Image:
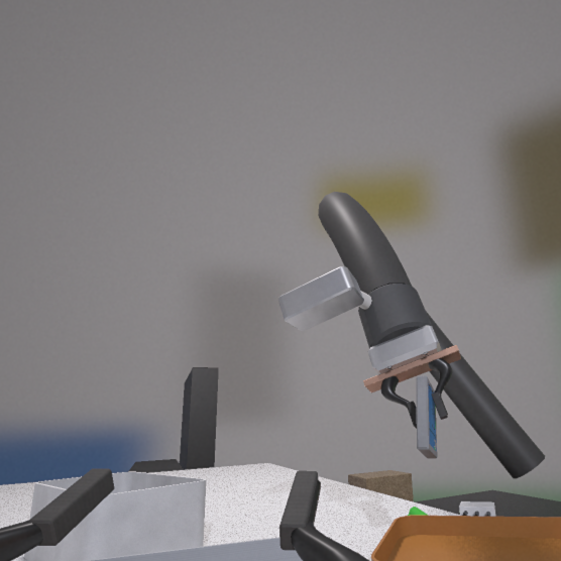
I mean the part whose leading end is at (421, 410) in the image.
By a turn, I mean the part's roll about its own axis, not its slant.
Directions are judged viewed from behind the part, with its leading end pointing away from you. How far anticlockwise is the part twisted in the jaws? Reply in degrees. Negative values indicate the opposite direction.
18

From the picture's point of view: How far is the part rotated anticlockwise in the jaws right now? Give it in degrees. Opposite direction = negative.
-18

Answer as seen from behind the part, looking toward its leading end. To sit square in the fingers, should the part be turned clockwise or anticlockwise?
Clockwise
